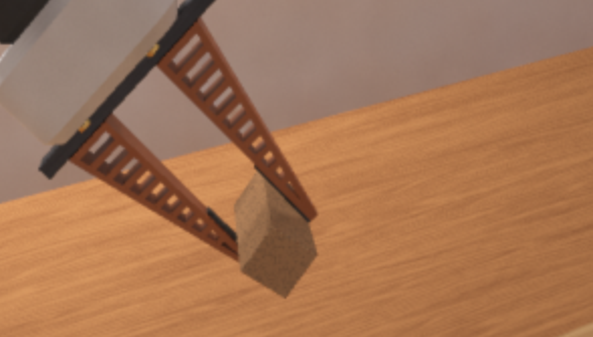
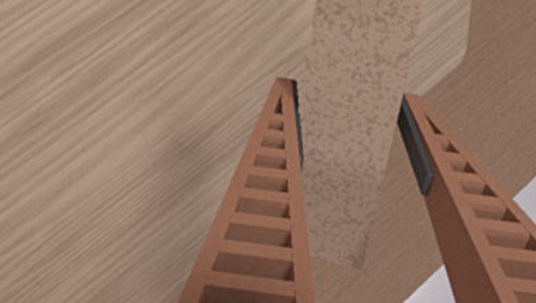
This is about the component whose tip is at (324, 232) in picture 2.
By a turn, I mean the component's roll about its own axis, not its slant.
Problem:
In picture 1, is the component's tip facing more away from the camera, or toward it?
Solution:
toward

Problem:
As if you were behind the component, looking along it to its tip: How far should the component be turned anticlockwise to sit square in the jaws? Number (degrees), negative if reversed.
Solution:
13

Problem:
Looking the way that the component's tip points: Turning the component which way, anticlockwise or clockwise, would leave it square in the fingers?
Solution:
anticlockwise
